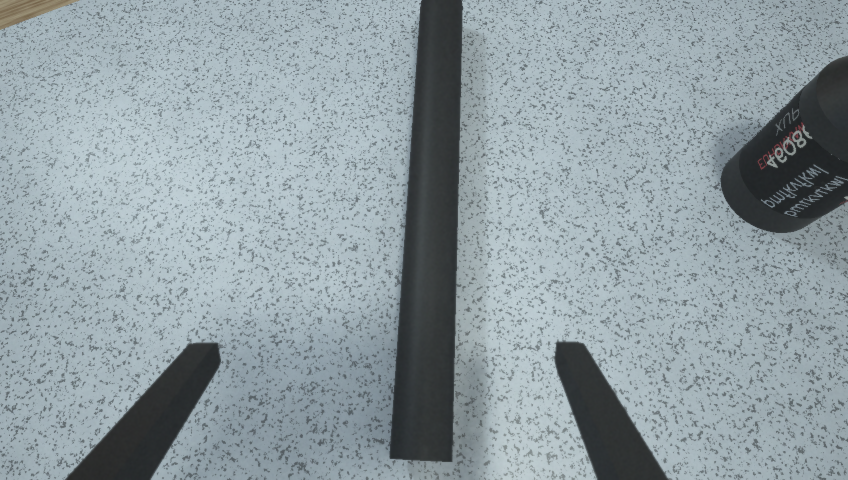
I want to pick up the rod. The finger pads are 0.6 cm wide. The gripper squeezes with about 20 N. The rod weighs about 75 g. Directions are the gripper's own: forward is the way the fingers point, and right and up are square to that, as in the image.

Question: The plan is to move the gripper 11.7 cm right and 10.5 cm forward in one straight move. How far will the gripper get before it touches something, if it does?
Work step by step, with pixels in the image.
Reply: Path of the gripper's tip: (386, 351) to (683, 206)
Height above the table: 8.8 cm to 1.4 cm
After 14.8 cm, a finger hits the bottle at (781, 204).
Answer: About 14.8 cm

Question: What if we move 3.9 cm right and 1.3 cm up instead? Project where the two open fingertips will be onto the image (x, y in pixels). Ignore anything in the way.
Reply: (387, 301) and (741, 301)

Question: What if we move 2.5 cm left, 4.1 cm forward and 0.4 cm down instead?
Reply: (192, 287) and (441, 287)

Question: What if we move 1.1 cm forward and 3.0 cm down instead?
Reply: (253, 421) and (535, 421)

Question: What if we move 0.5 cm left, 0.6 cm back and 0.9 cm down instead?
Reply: (195, 399) and (537, 399)
